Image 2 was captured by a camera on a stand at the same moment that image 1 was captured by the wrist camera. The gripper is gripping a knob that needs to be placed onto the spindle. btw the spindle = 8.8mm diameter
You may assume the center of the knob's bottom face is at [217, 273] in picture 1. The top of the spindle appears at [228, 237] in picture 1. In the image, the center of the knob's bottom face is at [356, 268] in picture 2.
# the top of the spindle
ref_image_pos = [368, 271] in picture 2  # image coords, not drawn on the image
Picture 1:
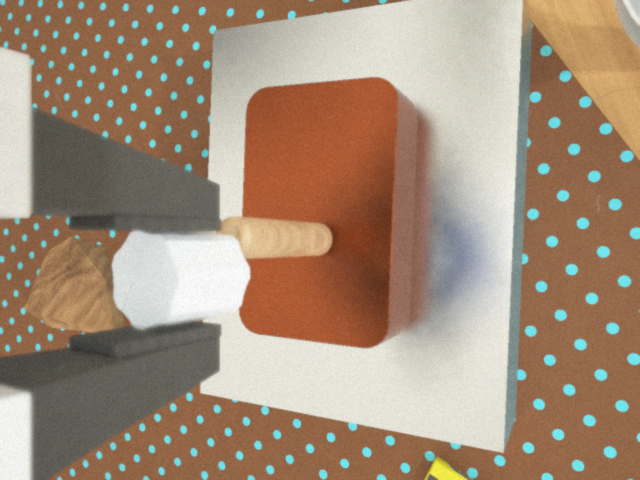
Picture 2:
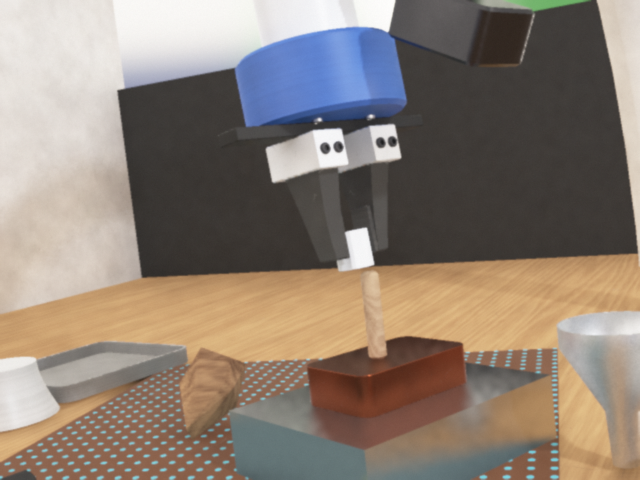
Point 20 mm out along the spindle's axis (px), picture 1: [160, 236]
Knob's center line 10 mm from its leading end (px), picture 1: [178, 276]
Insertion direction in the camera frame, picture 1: [0.43, 0.01, 0.90]
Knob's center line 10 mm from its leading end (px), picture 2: [352, 247]
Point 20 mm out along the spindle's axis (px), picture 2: [364, 230]
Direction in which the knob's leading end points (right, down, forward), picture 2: [0.20, 0.98, -0.01]
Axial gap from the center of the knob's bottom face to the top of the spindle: 0.0028 m
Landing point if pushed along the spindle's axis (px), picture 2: [356, 274]
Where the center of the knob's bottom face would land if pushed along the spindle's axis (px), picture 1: [225, 273]
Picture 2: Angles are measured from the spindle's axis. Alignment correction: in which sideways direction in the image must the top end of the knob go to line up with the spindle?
Right
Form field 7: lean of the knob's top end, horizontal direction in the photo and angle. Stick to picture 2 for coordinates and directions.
Left, 5°
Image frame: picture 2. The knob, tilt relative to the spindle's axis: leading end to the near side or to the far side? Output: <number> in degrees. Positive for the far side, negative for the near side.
-5
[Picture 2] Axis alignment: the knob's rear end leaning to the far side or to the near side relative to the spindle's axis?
Far side
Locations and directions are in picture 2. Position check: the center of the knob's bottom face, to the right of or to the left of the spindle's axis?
Left
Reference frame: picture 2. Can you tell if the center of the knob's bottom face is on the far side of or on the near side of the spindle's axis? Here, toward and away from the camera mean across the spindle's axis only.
Near side
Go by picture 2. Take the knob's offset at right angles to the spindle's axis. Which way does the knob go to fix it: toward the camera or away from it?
Away from the camera, 4.4 mm.
